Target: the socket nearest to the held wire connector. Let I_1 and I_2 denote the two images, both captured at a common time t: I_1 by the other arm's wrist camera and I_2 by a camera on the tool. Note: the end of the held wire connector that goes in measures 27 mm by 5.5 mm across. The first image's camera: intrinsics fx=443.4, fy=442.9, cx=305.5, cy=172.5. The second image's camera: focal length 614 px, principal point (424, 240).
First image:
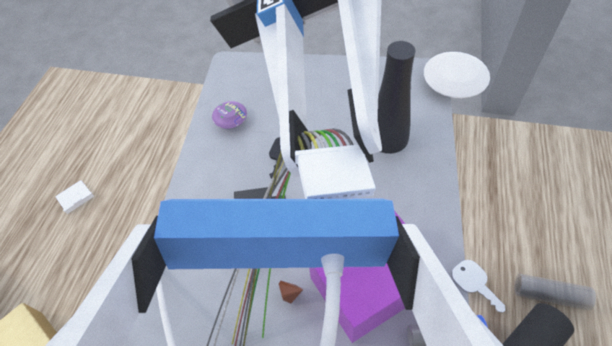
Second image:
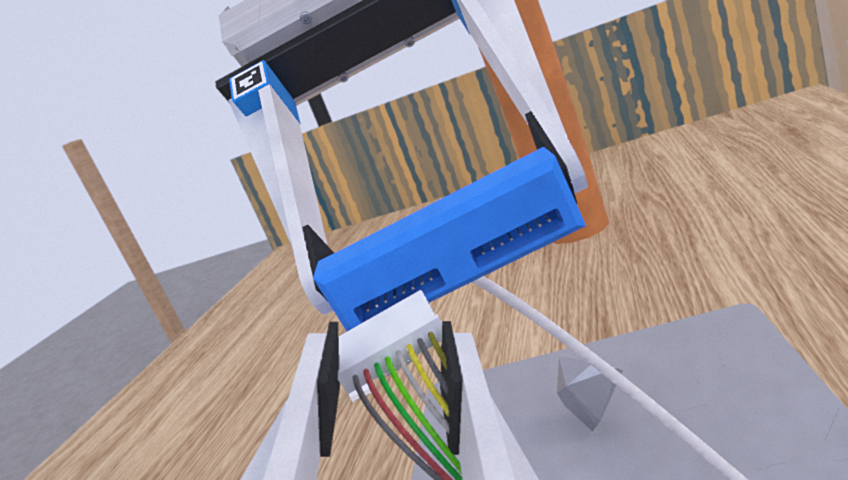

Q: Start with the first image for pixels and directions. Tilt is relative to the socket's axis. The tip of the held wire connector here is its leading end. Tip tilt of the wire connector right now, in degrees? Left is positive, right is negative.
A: -8°
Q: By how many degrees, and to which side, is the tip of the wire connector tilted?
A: 8° to the right
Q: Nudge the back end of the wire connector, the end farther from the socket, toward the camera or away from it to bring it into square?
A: Away from it
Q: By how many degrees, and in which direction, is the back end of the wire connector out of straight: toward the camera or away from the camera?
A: 2°, toward the camera
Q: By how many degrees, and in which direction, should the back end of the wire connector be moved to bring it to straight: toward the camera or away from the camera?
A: 2°, away from the camera
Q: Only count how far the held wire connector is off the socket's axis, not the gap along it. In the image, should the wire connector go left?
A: Yes
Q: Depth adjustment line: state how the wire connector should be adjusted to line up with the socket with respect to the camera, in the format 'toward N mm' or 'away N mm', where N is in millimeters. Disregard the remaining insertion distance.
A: toward 1 mm
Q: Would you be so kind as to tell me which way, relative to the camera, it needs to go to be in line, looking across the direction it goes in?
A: Toward the camera
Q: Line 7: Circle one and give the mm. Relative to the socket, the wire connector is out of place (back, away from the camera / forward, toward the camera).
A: Back, away from the camera, 1 mm
